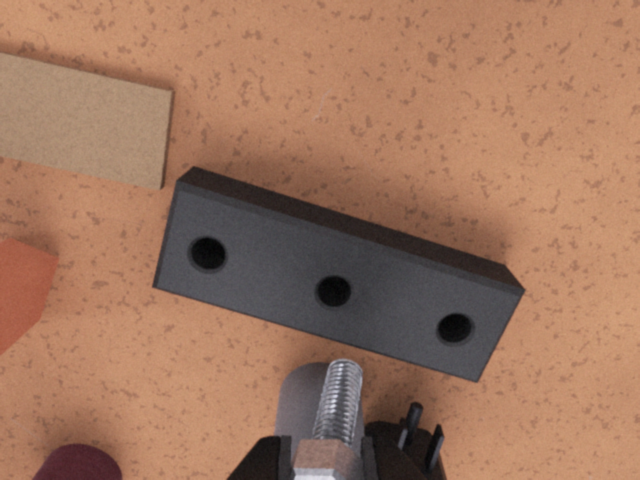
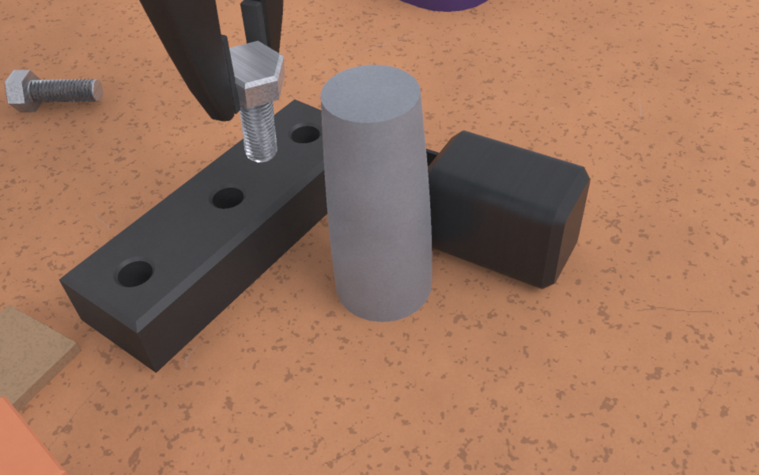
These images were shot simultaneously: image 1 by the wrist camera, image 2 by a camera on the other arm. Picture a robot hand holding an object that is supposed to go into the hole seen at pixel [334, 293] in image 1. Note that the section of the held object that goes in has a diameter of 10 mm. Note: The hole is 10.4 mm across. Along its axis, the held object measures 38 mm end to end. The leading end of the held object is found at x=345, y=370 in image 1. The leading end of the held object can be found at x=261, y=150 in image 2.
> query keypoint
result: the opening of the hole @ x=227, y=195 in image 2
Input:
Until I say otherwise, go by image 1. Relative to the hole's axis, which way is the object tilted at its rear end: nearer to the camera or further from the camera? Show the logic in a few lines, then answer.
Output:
If it were straight, the object would be seen about 35° from end-on
It's seen about 46° from end-on
Its rear end leans 46 - 35 = 11° further from the camera, so its leading end points nearer to the camera
So: further

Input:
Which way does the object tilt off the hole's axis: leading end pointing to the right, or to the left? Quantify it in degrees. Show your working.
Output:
Leading end at x=345, y=370
30 mm back along its center line: x=327, y=465
If it were straight, that would be at x=349, y=449
The difference has a component of 22.7 px to the left
At about 4.42 px/mm, that's 22.7 / 4.42 = 5.1 mm
Its rear end leans asin(5.1 / 30) = 10° that way, so its leading end points to the right
So: right, 10 degrees

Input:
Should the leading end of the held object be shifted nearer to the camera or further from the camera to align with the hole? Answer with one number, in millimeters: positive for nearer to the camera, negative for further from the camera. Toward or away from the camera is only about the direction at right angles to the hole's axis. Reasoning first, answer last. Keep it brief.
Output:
Image 1: leading end at x=345, y=370, hole at x=334, y=293
Image 2: leading end at x=261, y=150, hole at x=227, y=195
Let g be the gap along the axis, d the offset away from image 1's camera, and s the offset to the right in image 1
s ≈ 2.6 mm
In image 1 it looks 21.6 mm out along the axis: 0.44 g + 0.9 d - 0.02 s = 21.6
In image 2 it looks 10.9 mm out along the axis: 0.76 g - 0.37 d + 0.54 s = 10.9
Solving: g = 19.6 mm, d = 14.5 mm
So: 14.5
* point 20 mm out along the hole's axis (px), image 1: x=334, y=326
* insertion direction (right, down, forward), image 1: [0.02, -0.35, 0.94]
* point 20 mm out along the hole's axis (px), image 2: x=214, y=148
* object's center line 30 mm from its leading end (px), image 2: x=253, y=81
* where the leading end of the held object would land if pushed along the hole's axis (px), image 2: x=271, y=197
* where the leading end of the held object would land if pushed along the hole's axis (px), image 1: x=344, y=334

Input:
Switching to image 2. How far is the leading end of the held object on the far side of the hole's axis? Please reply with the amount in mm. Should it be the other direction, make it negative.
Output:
-5.5

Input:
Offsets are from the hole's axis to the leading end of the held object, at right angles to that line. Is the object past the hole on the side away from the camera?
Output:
No
